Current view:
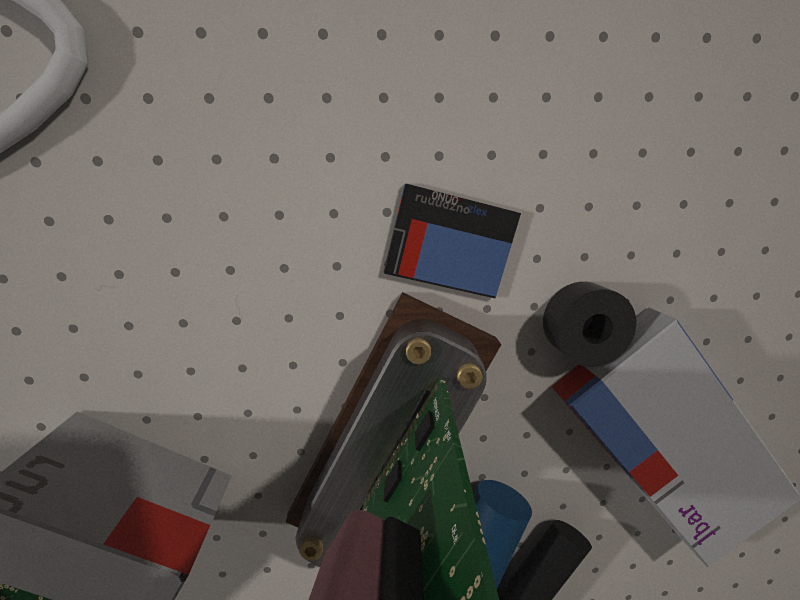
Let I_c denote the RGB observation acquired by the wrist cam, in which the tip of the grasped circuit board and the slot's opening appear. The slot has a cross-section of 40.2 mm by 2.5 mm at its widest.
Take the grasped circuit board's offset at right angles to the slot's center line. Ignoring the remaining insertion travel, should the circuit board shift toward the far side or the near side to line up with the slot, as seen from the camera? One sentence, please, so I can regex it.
It should shift toward the far side.
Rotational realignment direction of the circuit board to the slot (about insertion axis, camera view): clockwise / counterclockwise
counterclockwise
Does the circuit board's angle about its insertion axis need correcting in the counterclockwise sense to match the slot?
Yes.
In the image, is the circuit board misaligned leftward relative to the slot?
No
